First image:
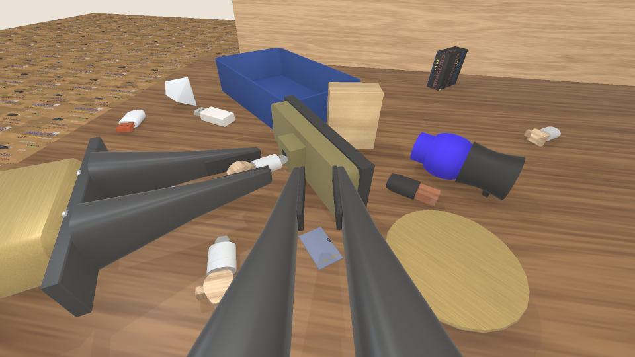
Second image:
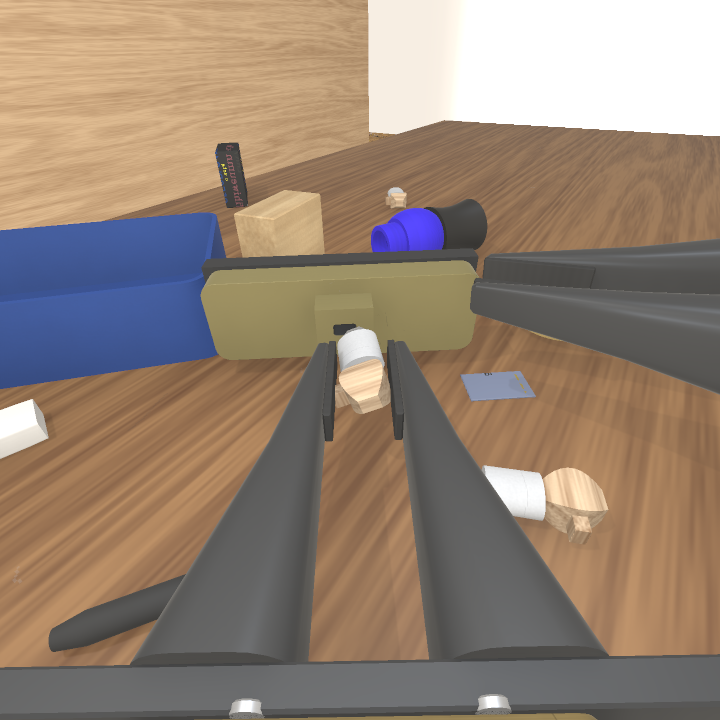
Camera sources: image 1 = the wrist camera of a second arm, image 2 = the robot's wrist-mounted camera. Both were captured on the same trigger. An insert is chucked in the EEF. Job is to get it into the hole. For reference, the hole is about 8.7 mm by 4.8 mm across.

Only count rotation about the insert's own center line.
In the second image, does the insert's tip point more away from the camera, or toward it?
away

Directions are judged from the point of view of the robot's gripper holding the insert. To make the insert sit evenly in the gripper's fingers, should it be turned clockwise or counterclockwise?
clockwise

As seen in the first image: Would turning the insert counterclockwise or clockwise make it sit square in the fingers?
clockwise
